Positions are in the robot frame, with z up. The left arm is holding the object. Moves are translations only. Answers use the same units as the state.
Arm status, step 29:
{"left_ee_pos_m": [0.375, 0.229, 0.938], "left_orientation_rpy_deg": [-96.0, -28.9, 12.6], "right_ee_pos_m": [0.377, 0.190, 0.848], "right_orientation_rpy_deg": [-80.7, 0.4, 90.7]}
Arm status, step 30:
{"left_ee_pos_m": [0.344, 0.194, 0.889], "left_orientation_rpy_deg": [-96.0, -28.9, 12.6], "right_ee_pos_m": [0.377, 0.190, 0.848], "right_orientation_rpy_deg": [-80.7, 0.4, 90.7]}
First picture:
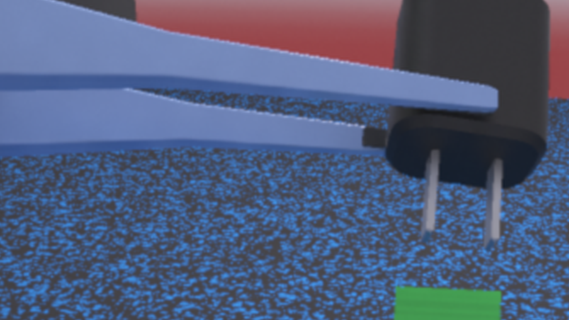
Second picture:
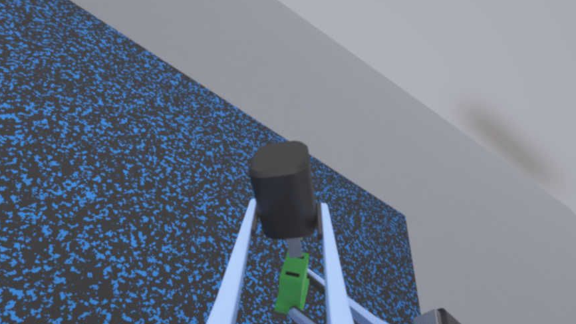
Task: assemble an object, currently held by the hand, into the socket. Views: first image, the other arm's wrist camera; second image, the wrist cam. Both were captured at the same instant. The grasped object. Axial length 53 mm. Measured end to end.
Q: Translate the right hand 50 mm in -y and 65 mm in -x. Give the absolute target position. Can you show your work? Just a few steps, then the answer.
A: Now at [0.377, 0.190, 0.848]
Move by [-0.065, -0.050, 0.000]
x: 0.377 - 0.065 = 0.312
y: 0.190 - 0.050 = 0.140
z: 0.848 + 0.000 = 0.848
Answer: [0.312, 0.140, 0.848]
